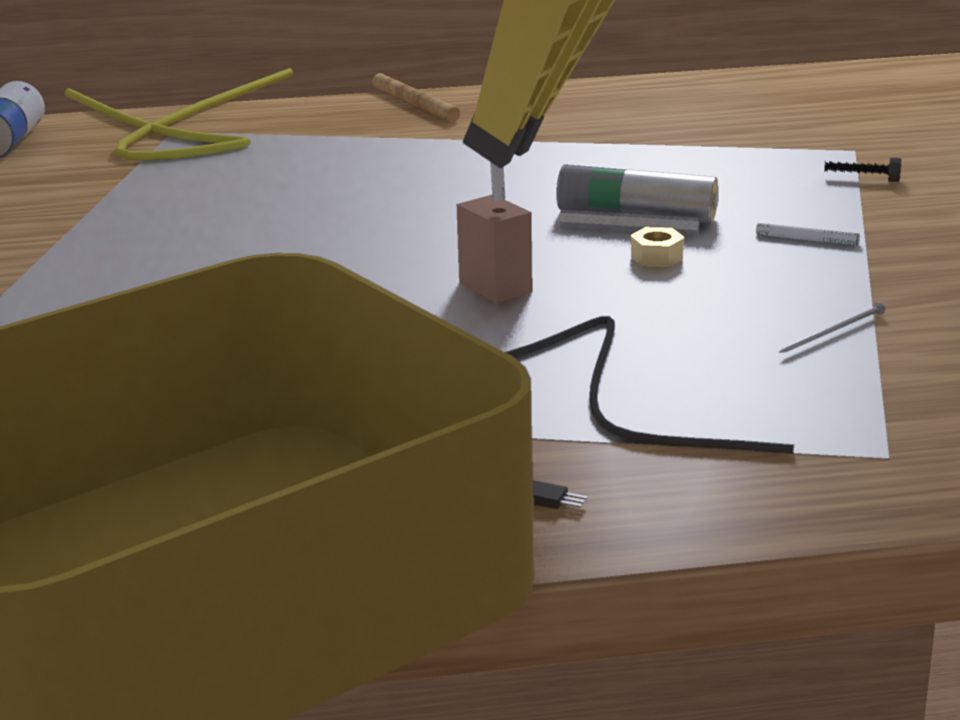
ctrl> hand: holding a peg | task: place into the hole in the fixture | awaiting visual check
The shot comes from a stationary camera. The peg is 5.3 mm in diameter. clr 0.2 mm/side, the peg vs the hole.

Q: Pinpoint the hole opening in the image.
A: (499, 210)
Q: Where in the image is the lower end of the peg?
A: (499, 199)
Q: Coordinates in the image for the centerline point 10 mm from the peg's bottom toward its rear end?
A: (497, 176)
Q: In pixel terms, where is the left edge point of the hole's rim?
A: (491, 210)
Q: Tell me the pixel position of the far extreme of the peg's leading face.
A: (499, 197)
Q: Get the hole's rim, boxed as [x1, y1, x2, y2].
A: [491, 207, 506, 213]
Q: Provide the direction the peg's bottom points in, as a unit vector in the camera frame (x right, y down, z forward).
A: [0.06, 0.86, 0.50]
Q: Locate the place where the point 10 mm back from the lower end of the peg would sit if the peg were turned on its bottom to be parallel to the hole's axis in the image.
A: (498, 175)
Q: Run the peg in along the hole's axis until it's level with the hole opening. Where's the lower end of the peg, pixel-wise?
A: (499, 210)
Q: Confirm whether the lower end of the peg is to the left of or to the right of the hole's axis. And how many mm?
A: 0 mm
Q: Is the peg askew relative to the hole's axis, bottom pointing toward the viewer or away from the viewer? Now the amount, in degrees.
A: 4° away
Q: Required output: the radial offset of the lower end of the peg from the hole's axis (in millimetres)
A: 0
